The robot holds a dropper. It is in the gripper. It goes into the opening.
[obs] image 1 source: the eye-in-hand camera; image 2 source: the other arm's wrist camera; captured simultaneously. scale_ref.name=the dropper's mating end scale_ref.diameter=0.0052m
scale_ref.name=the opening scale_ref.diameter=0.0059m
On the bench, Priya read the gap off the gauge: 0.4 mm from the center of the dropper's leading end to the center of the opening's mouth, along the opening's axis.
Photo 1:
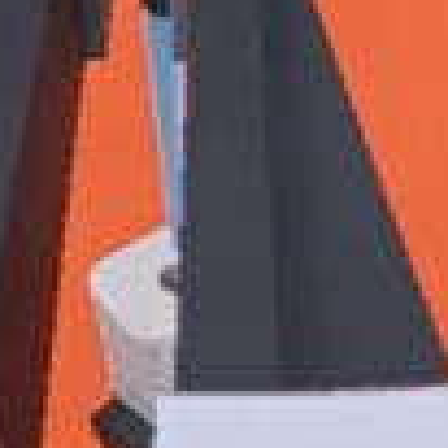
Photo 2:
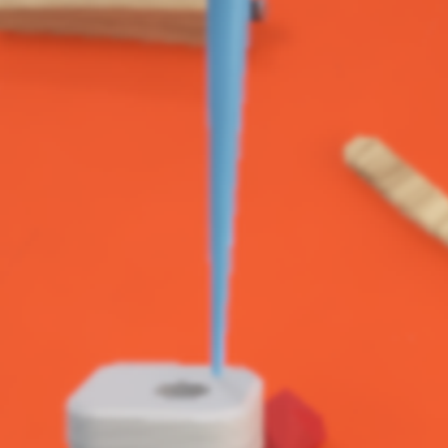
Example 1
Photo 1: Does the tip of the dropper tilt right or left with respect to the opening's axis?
Left

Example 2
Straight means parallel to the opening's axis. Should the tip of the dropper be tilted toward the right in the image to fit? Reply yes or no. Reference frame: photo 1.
yes

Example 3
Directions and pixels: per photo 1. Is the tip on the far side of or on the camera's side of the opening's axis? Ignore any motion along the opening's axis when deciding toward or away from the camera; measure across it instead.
Far side

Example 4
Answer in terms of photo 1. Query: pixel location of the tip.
(175, 249)

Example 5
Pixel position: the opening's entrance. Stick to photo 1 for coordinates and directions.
(177, 278)

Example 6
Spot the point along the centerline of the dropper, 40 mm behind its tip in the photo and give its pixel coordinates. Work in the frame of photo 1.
(165, 63)

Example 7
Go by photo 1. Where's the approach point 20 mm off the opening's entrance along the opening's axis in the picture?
(166, 194)

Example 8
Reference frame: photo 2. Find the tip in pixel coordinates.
(217, 375)

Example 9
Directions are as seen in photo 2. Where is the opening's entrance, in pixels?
(181, 390)

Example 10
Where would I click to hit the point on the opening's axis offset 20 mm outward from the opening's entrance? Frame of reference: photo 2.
(179, 192)

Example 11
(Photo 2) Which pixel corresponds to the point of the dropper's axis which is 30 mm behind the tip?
(225, 85)

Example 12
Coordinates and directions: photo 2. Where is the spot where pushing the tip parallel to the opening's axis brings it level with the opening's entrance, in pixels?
(217, 379)

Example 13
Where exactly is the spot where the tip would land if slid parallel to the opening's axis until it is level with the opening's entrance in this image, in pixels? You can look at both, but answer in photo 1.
(176, 251)

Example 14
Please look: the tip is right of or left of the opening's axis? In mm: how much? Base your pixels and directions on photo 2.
Right, 4 mm
